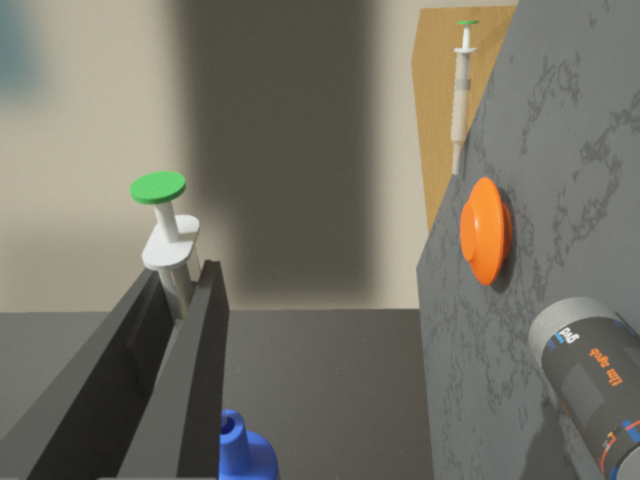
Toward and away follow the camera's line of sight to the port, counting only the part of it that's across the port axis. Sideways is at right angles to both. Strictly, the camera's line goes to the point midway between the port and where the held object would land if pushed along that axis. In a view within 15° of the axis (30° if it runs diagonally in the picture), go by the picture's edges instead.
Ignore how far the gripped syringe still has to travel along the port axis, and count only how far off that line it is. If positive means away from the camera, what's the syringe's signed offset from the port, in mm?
+2 mm

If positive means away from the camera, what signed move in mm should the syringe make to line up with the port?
-2 mm

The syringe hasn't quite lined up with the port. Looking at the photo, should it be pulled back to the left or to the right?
It should be pulled back to the right.
